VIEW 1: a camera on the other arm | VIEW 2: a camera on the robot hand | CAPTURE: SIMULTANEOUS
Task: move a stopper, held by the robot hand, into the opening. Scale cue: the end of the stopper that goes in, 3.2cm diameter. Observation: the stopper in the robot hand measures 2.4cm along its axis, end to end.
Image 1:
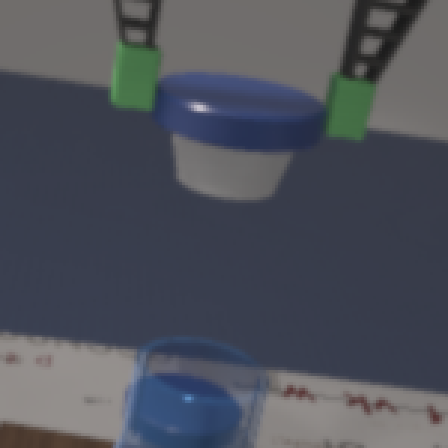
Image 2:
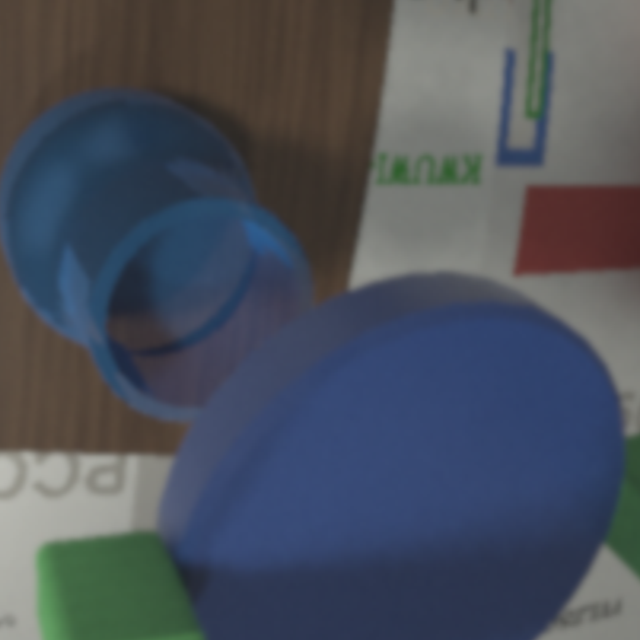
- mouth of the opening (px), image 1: [203, 368]
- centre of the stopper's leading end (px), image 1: [225, 183]
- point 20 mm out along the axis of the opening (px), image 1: [216, 303]
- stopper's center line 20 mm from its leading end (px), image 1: [238, 109]
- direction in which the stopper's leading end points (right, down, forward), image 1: [-0.13, 0.90, 0.41]
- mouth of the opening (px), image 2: [205, 315]
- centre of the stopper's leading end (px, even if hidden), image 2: [327, 423]
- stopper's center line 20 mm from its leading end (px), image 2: [405, 526]
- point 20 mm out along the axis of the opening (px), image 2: [248, 367]
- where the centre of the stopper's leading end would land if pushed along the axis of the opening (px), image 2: [191, 268]
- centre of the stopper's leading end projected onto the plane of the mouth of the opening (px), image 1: [191, 354]
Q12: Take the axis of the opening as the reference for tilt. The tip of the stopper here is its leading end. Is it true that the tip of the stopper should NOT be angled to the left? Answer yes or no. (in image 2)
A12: no
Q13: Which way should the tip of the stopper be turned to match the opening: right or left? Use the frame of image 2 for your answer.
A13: Left
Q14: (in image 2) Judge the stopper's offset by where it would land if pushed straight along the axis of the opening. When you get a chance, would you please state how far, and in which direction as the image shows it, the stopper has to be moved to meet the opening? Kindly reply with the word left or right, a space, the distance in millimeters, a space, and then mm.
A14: right 3.1 mm
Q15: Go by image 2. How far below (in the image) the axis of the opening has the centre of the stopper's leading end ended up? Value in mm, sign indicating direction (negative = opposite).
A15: -7.8
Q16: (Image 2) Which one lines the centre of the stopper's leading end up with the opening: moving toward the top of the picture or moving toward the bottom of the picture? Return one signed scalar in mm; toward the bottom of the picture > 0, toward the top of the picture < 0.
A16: 7.8
